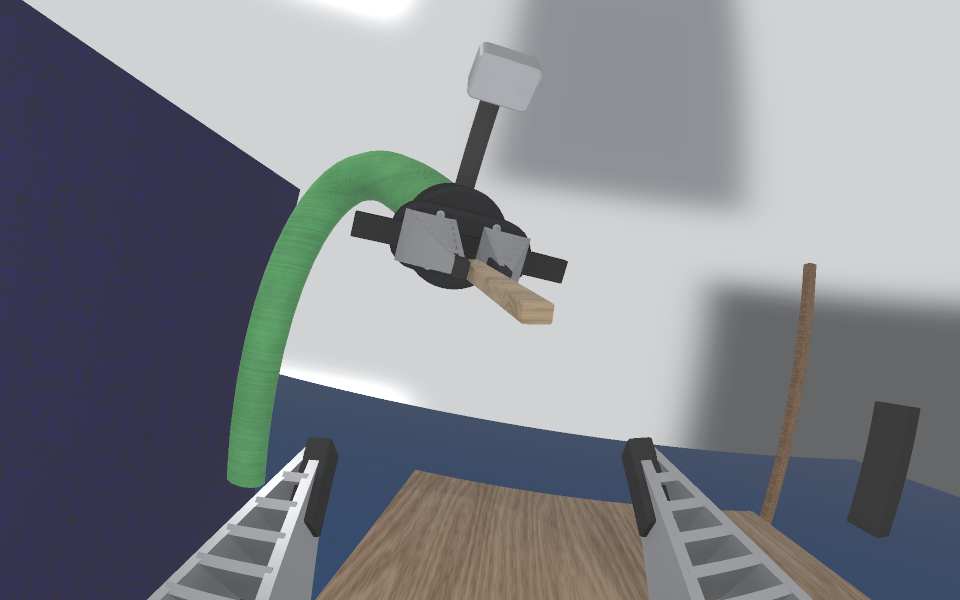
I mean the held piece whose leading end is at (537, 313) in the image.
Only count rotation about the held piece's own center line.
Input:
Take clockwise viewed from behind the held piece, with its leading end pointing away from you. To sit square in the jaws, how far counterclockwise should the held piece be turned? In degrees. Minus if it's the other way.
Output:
+9

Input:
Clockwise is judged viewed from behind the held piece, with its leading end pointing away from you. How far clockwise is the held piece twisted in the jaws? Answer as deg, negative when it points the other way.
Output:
+9
